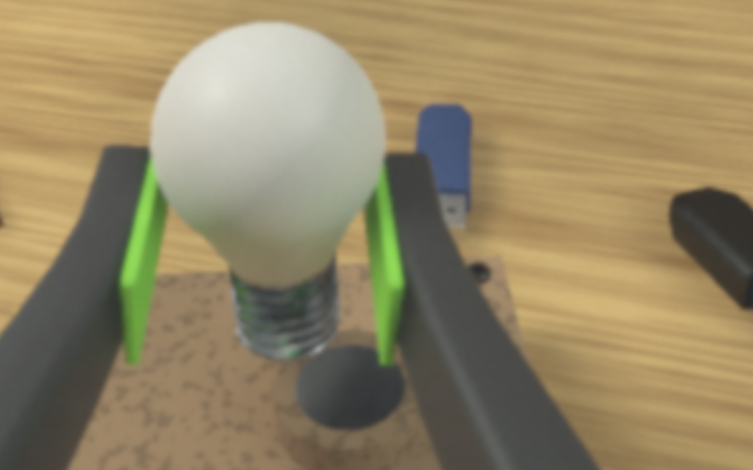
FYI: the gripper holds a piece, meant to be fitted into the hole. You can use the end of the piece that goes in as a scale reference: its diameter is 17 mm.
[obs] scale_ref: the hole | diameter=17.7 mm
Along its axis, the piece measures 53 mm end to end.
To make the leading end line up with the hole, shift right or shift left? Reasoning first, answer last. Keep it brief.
Leading end at (289, 323), hole at (350, 385)
Gap along the axis ≈ 7.2 mm
Pushed straight in, it lands at (292, 356)
Its miss has a component of 56.0 px left
Scale that way ≈ 6.19 px/mm
Offset = 56.0 / 6.19 = 9.0 mm
Answer: right
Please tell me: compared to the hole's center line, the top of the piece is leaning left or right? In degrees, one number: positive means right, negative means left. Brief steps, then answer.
Leading end at (289, 323)
50 mm back along its center line: (261, 59)
If it were straight, that would be at (266, 48)
The difference has a component of 4.7 px left
At about 7.46 px/mm, that's 4.7 / 7.46 = 0.6 mm
Its top leans asin(0.6 / 50) = 1° that way, so its leading end points right
Answer: -1
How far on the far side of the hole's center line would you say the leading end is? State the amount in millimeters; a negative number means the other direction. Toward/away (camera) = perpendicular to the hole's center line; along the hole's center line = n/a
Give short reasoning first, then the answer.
Leading end at (289, 323), hole at (350, 385)
Gap along the axis ≈ 7.2 mm
Pushed straight in, it lands at (292, 356)
Its miss has a component of 34.3 px to the far side
Scale that way ≈ 4.68 px/mm
Offset = 34.3 / 4.68 = 7.3 mm
Answer: 7.3
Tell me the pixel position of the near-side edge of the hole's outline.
(354, 430)
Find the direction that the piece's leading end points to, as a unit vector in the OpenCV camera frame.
[0.02, 0.85, 0.53]
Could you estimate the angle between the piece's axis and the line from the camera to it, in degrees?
43°
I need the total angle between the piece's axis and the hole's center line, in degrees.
3°
